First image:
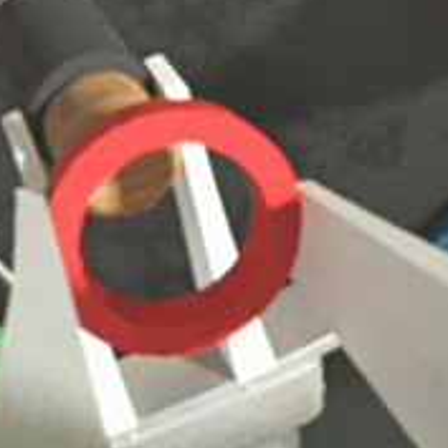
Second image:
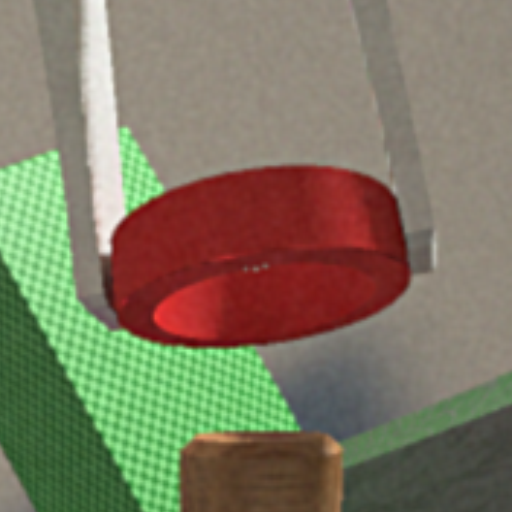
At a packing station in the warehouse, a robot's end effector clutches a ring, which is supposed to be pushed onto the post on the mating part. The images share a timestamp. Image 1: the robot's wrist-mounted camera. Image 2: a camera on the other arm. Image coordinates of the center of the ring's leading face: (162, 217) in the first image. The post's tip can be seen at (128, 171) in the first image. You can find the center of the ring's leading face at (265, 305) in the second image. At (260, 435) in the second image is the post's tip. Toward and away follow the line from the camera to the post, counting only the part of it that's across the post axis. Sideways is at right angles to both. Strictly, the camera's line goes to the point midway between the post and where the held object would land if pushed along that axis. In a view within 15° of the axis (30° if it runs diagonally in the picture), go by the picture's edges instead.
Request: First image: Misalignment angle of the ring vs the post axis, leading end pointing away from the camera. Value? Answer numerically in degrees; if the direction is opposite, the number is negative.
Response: +17.5
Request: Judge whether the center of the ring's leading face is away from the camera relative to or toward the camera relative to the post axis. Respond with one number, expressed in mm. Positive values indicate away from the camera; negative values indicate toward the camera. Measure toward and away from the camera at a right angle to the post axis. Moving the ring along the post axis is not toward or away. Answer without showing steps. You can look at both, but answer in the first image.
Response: -0.7
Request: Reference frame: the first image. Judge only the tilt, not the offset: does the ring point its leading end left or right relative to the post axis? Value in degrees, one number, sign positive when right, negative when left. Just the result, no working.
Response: 0.0
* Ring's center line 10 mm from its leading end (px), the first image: (174, 236)
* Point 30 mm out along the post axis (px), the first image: (181, 261)
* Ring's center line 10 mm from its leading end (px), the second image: (255, 240)
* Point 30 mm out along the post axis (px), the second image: (258, 222)
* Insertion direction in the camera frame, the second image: [0.00, 1.00, -0.08]
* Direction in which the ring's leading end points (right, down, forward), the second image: [0.05, 0.93, -0.37]
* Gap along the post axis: 18.4 mm
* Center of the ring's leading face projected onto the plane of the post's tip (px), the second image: (265, 435)
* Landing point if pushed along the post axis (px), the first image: (131, 166)
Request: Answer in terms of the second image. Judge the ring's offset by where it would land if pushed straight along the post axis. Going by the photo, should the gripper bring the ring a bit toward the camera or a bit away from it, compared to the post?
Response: A bit toward the camera, 1.1 mm.
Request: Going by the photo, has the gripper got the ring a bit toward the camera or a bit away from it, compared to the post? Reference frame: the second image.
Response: A bit away from the camera, 1.1 mm.
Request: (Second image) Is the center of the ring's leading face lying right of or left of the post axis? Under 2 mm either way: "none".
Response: none
